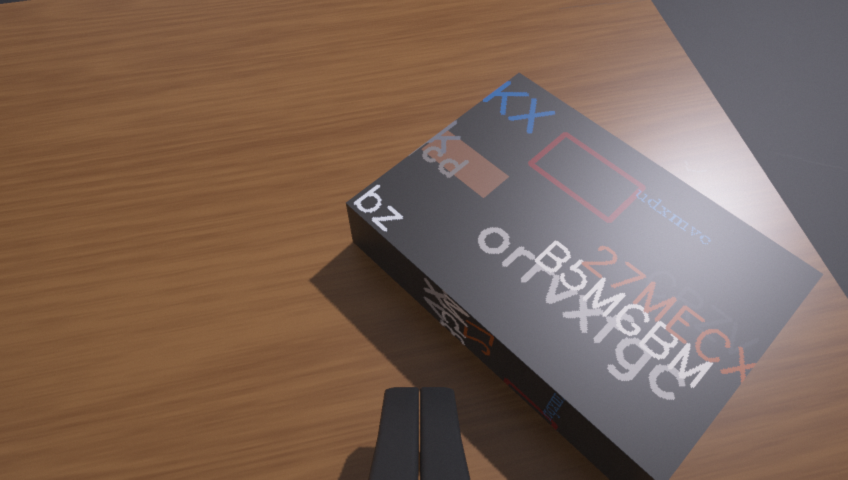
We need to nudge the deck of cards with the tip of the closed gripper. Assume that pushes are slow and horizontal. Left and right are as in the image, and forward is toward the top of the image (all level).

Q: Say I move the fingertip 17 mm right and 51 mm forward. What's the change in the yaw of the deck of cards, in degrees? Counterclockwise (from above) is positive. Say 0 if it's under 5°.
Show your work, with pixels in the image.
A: The push goes from (419, 397) to (489, 193).
In the image, it goes mostly up.
The center of mass is at (568, 256). Projected to the push's height, it's at (570, 251).
The push's line passes left of the center of mass.
Pushing up, left of the center of mass, turns it clockwise.
Answer: -34

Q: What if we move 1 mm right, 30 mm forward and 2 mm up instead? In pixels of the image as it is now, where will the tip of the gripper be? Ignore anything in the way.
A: (423, 261)
